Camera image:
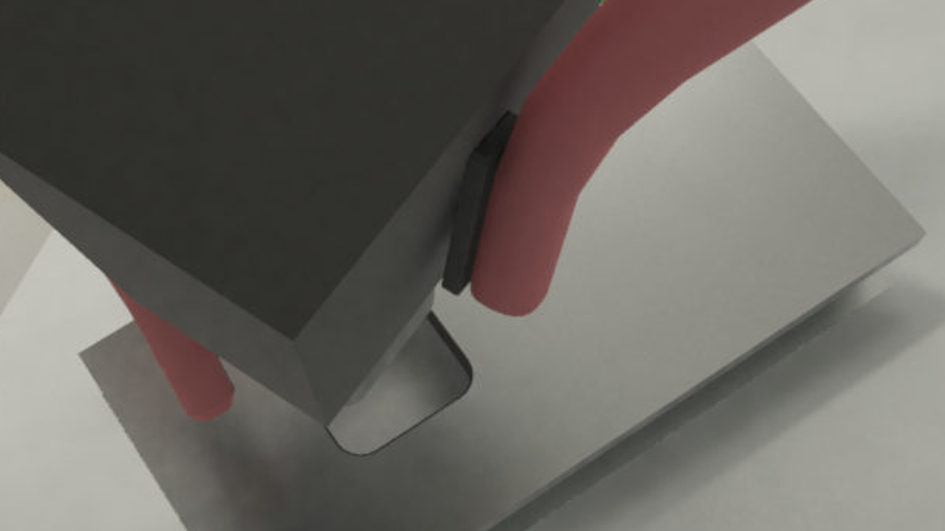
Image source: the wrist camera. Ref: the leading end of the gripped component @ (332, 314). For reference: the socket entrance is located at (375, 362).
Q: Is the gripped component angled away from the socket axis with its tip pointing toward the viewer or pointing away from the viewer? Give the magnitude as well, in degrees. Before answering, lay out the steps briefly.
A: Tip at (332, 314)
50 mm back along its center line: (303, 92)
If it were straight, that would be at (292, 113)
The difference has a component of 18.7 px away from the viewer
At about 8.83 px/mm, that's 18.7 / 8.83 = 2.1 mm
Its tail end leans asin(2.1 / 50) = 2° that way, so its tip points toward the viewer
Final answer: Toward, 2°
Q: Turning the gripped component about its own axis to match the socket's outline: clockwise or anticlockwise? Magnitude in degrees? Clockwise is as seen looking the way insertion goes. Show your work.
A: Across its tip, its midline runs from (271, 276) to (394, 354)
Matched to the socket, that would run from (291, 258) to (373, 373)
So it's rolled about 21° anticlockwise
Final answer: Clockwise, 21°
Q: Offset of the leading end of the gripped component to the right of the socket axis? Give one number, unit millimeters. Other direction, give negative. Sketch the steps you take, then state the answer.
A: Tip at (332, 314), socket at (375, 362)
Gap along the axis ≈ 25.8 mm
Pushed straight in, it lands at (345, 382)
Its miss has a component of 32.5 px to the left
Scale that way ≈ 6.68 px/mm
Offset = 32.5 / 6.68 = 4.9 mm
Final answer: -4.9
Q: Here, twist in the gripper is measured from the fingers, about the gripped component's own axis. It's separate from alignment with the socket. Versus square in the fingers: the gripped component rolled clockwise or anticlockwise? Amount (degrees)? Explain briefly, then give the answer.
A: Across its tip, its midline runs from (271, 276) to (394, 354)
Square in the fingers, that would run from (271, 276) to (394, 354)
So it's rolled about 0°
Final answer: 0°
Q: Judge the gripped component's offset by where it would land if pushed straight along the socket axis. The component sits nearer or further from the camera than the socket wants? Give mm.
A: Nearer, 2.4 mm.
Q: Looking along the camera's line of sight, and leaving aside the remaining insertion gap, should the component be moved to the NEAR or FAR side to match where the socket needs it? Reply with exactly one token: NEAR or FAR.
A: FAR
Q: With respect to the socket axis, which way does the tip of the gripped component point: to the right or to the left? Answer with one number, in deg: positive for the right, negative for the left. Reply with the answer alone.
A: -2
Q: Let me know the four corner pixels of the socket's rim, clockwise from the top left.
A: (271, 344), (396, 266), (480, 381), (352, 463)
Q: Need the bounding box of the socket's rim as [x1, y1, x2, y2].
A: [271, 266, 480, 463]
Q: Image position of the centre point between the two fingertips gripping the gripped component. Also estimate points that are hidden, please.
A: (309, 176)
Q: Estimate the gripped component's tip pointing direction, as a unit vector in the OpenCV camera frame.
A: [0.02, 0.39, 0.92]
